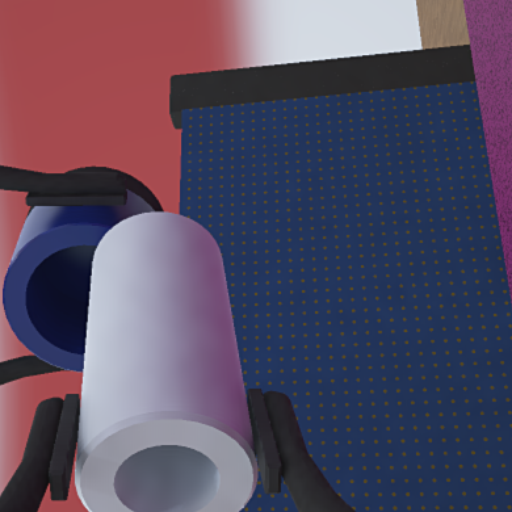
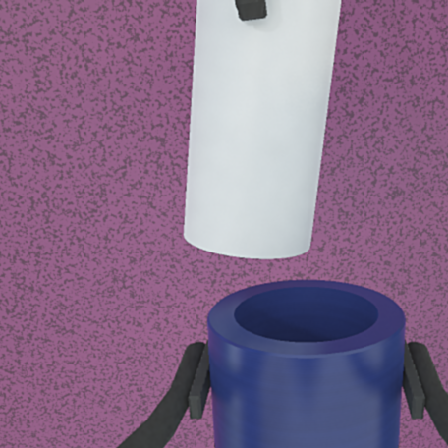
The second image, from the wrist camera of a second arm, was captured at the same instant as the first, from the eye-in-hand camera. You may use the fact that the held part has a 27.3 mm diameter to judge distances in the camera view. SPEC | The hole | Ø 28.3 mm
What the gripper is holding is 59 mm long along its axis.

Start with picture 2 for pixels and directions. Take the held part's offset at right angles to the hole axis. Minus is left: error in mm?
-11.7 mm
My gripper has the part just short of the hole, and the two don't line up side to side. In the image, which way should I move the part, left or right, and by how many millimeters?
Right, 11.7 mm
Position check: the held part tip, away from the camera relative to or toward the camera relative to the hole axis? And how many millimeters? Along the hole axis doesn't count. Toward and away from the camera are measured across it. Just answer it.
Away, 16.7 mm
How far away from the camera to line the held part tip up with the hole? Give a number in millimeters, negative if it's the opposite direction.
-16.7
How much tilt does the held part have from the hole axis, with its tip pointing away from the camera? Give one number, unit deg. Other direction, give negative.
0
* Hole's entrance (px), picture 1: (88, 302)
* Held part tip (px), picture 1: (157, 269)
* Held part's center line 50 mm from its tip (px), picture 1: (165, 439)
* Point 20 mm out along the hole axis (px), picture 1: (81, 347)
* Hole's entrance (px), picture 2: (306, 311)
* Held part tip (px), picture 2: (247, 239)
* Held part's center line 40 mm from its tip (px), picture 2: (265, 43)
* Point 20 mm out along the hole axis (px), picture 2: (305, 211)
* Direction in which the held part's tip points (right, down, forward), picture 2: [-0.11, 0.95, 0.30]
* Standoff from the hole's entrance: 10.3 mm
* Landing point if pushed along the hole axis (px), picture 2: (249, 283)
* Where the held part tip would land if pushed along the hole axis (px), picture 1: (157, 249)
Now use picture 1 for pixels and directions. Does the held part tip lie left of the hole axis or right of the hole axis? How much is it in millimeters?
Right, 14.7 mm
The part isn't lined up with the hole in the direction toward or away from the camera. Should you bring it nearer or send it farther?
Farther
